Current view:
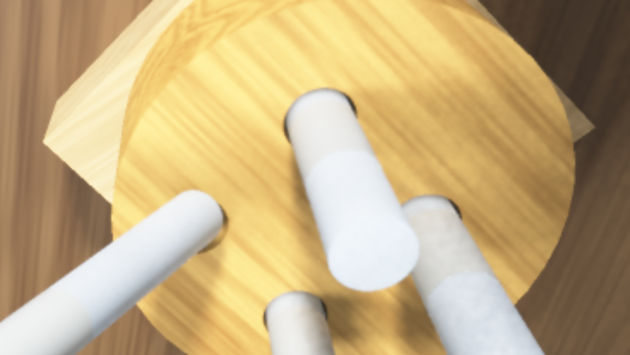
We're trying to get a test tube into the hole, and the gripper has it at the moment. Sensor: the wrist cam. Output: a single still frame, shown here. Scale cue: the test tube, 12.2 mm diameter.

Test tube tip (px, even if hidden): [197, 216]
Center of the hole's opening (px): [195, 225]
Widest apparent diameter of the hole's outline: 65 px
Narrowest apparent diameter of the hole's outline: 56 px
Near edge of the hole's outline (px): [194, 196]
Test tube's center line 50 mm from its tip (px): [76, 309]
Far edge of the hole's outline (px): [197, 253]
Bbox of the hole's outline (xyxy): [163, 196, 228, 253]
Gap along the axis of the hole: 4 mm
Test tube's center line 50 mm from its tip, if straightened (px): [203, 336]
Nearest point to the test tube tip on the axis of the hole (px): [196, 233]
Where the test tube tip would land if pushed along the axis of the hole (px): [197, 208]
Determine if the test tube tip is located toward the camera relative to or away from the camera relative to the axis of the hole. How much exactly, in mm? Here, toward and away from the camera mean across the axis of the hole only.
Toward, 4 mm
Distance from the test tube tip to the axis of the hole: 4 mm
